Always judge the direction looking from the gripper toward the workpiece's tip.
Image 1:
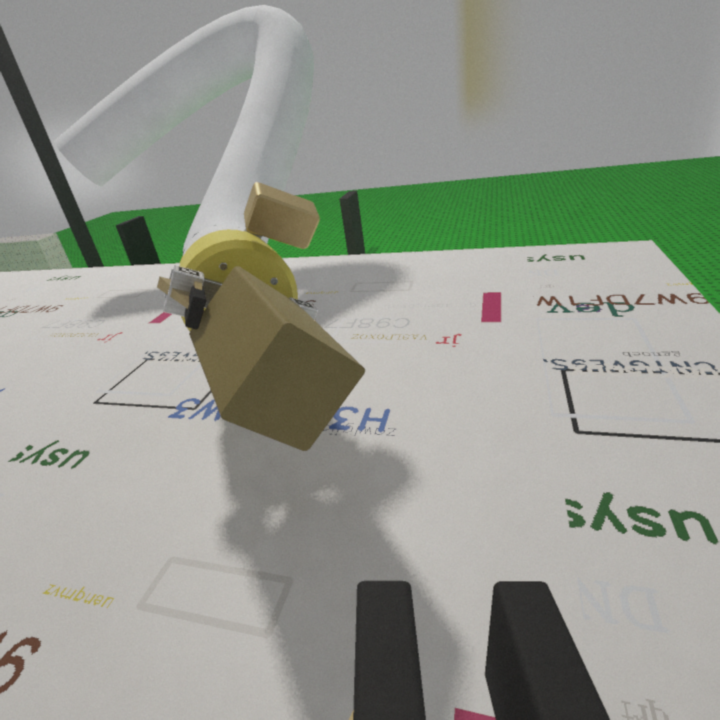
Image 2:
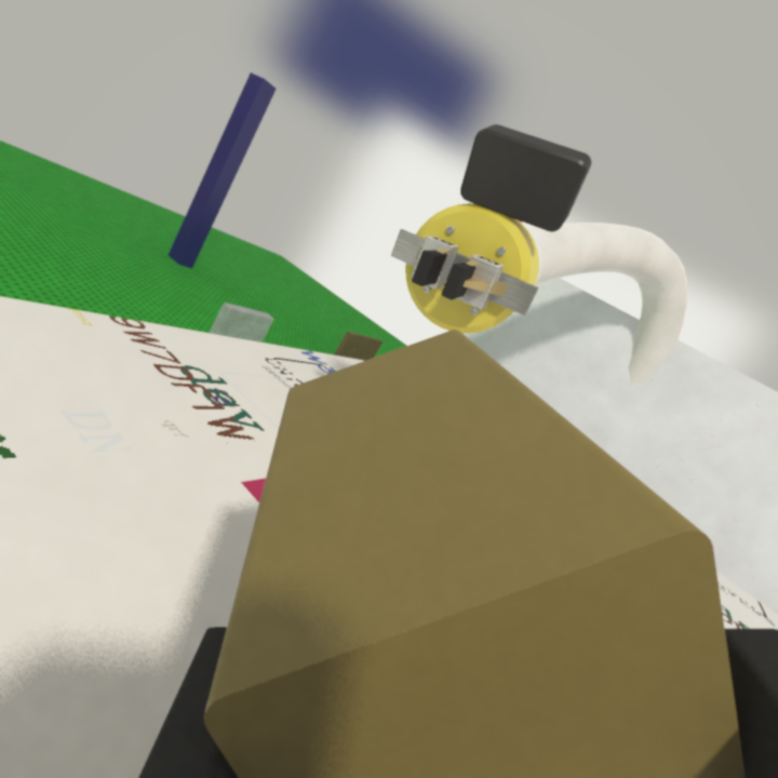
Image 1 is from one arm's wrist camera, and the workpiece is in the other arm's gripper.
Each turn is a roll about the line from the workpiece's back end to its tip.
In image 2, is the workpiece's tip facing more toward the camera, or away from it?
away

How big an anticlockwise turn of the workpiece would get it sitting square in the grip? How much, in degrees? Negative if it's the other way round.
-18
